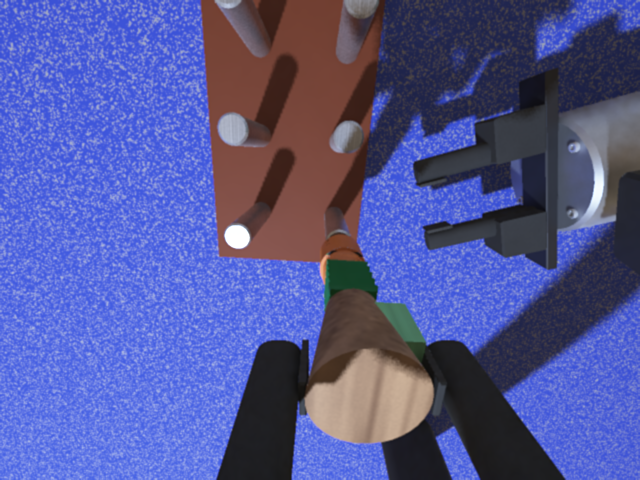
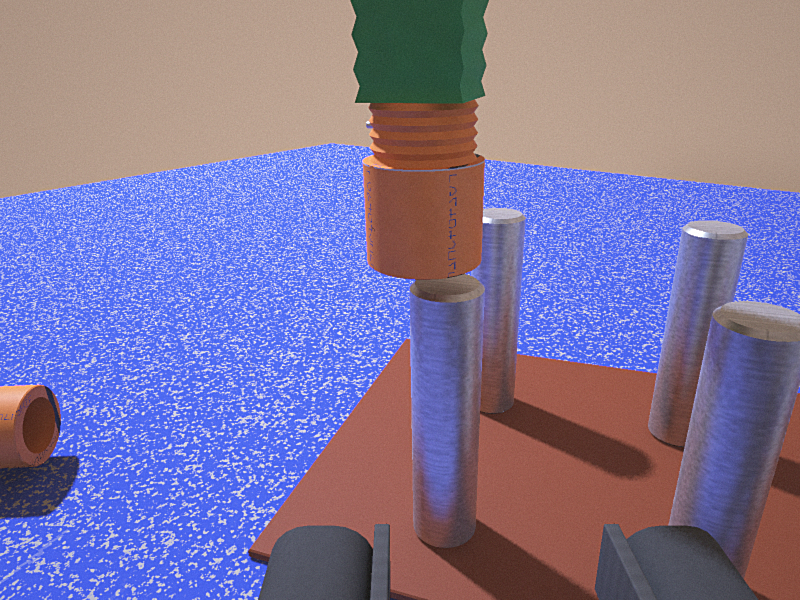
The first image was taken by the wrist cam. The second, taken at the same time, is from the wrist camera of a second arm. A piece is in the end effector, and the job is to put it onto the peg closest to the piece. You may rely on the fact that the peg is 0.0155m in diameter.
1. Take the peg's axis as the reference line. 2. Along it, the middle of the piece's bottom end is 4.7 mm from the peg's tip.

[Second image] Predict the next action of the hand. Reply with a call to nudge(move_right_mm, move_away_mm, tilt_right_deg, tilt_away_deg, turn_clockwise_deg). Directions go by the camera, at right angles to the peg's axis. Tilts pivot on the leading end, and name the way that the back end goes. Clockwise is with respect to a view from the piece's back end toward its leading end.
nudge(4.7, -0.6, 0, 0, 0)

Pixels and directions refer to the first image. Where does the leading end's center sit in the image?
(340,253)

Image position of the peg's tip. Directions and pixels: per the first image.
(339,243)

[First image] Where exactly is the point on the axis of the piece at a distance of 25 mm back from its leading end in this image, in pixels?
(344,273)

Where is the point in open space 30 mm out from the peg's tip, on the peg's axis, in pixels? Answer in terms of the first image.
(343,265)

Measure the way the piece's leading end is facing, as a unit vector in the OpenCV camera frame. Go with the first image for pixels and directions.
[0.00, -0.33, 0.94]

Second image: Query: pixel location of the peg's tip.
(447,282)

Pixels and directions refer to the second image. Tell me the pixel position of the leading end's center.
(424,260)

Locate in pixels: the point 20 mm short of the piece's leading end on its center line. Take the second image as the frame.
(423,160)

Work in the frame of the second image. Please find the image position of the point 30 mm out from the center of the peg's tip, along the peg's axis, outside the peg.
(448,131)

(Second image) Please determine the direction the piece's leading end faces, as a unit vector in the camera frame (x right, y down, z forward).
[0.02, 0.92, 0.39]

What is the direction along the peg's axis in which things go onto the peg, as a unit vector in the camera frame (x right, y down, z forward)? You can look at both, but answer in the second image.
[0.02, 0.92, 0.39]

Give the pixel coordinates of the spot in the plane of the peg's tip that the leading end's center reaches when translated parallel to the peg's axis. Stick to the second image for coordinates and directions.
(424,281)

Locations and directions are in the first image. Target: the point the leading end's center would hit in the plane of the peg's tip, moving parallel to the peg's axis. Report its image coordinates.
(339,250)

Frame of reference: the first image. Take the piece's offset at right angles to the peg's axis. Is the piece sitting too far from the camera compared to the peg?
Yes

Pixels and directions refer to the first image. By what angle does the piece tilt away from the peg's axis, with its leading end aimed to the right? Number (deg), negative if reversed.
0
